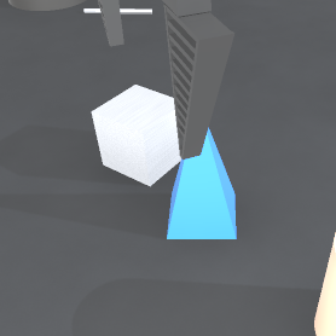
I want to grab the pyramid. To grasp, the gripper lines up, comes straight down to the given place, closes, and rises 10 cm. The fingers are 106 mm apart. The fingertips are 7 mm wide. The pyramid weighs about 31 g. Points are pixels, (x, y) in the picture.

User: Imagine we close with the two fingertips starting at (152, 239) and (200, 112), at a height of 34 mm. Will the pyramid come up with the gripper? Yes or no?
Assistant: Yes
